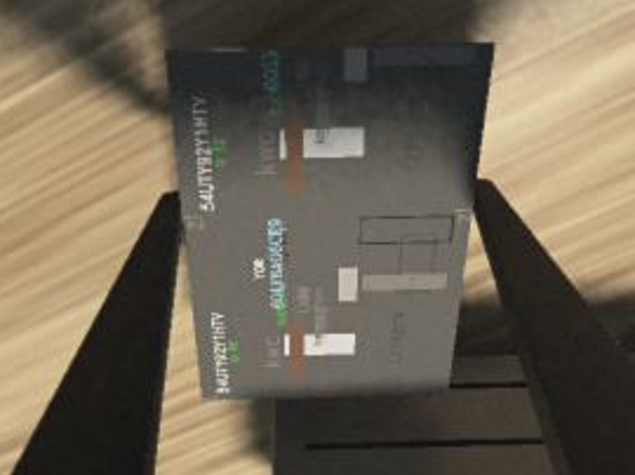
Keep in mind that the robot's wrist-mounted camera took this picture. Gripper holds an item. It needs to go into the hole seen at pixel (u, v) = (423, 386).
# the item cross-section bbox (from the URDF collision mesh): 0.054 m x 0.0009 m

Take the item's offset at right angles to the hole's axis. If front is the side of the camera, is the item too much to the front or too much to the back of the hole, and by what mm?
Too much to the front, 9 mm.
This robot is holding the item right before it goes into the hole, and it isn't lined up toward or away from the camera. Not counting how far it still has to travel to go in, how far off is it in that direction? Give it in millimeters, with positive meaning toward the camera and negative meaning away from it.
+9 mm
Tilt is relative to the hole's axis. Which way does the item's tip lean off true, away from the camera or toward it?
Away
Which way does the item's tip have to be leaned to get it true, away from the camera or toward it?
Toward
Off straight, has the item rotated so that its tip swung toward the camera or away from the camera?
Away from the camera
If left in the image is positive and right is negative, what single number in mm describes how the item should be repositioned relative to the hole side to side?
-22 mm
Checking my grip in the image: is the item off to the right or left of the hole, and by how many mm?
Left, 22 mm
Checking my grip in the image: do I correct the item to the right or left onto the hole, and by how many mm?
Right, 22 mm
